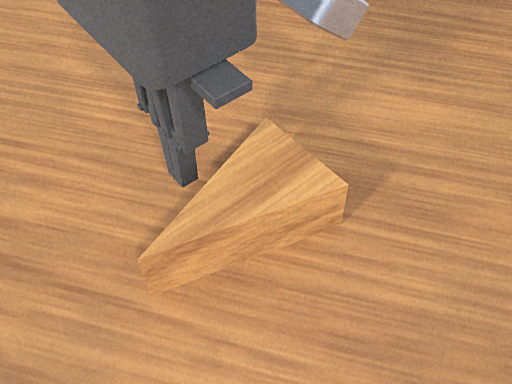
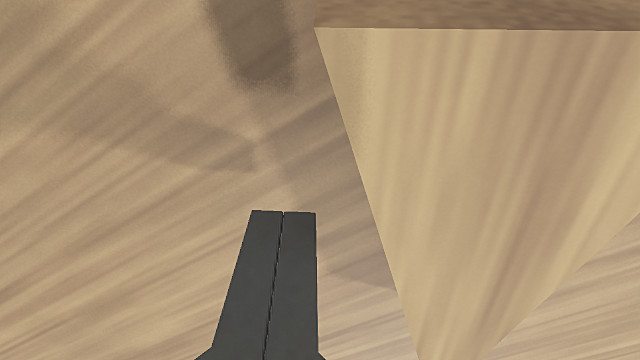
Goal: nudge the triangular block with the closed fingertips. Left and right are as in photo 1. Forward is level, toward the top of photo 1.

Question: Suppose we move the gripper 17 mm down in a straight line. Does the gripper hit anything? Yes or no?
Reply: No
